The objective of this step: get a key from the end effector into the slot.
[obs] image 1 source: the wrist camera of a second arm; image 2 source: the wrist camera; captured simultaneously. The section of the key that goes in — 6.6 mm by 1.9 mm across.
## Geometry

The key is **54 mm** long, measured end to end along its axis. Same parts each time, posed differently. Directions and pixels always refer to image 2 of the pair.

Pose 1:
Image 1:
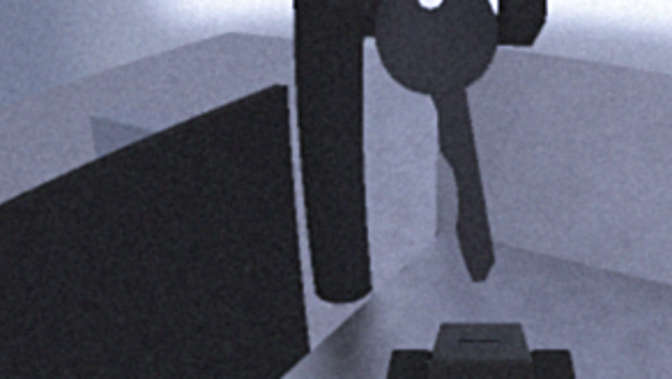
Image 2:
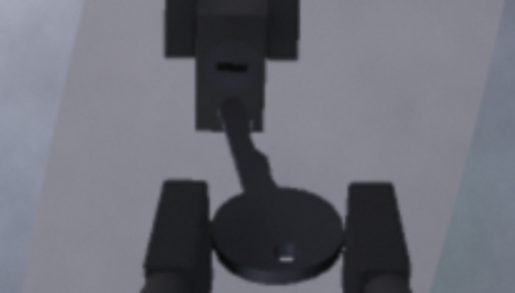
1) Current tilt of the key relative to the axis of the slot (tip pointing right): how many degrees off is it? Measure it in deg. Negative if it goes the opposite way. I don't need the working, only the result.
-10
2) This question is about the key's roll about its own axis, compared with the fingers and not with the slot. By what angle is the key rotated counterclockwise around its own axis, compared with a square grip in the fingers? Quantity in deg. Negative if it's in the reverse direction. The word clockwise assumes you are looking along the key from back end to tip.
0
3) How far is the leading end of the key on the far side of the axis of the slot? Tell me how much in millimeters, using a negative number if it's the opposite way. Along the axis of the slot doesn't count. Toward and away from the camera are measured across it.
3.0
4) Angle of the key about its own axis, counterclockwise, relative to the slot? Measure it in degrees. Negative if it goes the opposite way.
2
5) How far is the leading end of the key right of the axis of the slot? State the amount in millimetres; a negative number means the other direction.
0.0
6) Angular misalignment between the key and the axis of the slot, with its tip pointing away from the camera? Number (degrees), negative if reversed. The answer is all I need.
-1
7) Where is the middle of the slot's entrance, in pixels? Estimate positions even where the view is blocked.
(232, 67)
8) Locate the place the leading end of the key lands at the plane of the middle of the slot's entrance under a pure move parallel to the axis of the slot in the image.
(232, 79)

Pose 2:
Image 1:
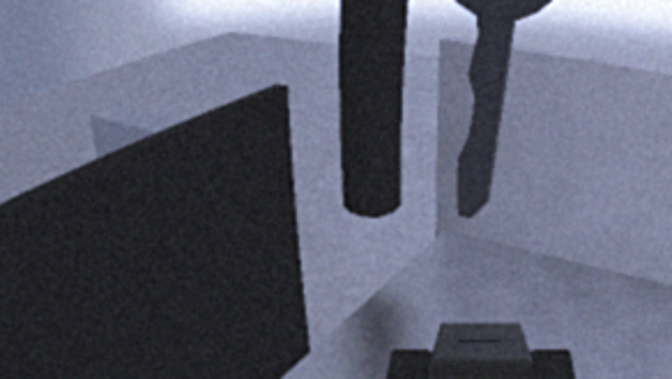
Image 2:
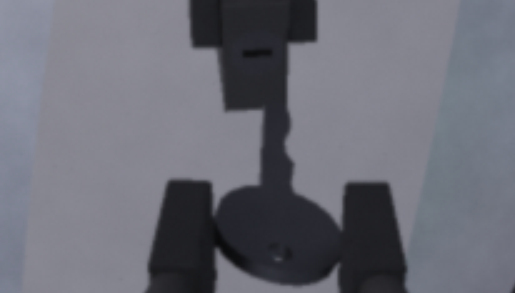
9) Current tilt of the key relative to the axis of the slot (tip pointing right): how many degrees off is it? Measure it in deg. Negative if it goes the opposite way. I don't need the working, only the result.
7
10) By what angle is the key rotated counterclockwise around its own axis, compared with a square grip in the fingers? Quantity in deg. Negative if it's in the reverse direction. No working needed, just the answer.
-16
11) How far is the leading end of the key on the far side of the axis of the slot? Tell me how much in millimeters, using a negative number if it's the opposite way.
0.4
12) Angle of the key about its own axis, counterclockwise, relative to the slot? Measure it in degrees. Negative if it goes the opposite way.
-16
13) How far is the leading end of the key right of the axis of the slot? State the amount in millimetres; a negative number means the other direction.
2.1
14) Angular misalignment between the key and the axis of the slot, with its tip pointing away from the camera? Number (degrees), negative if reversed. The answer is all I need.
9
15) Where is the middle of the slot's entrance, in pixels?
(257, 53)
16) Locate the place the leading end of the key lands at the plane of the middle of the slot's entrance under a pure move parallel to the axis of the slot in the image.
(266, 52)
